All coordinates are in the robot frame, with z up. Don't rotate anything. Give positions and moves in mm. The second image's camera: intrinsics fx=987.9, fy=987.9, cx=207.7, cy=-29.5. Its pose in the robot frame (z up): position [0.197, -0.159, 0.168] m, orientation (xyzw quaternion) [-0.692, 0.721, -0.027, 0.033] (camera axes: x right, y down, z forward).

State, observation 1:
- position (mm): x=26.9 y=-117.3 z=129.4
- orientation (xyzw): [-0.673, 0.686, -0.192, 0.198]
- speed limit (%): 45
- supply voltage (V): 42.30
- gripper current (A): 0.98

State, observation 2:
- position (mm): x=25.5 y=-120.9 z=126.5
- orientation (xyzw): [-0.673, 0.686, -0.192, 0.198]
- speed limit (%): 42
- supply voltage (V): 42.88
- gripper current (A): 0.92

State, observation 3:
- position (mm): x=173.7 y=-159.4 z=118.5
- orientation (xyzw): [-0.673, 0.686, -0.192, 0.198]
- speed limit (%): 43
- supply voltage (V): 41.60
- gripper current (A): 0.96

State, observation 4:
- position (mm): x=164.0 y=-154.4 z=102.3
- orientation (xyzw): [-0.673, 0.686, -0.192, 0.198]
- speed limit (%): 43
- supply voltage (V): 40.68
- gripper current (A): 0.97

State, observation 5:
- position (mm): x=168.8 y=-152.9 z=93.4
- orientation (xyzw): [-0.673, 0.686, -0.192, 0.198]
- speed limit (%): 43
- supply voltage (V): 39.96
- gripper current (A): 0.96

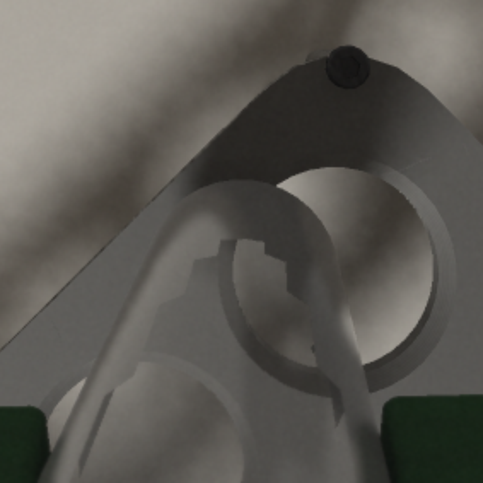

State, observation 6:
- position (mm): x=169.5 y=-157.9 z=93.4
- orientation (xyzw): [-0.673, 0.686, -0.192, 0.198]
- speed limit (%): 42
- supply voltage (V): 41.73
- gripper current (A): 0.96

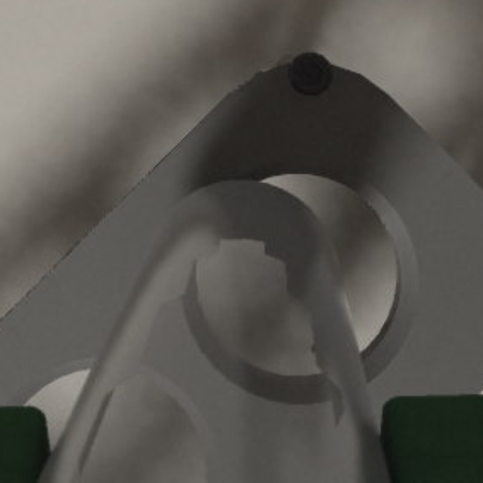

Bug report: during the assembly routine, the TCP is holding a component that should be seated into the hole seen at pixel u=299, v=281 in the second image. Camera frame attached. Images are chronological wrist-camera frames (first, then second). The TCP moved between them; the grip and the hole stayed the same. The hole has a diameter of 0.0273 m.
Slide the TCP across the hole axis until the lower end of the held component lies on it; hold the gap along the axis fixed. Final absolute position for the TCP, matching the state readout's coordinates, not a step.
x=166.6 y=-165.4 z=93.4

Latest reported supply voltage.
41.73 V
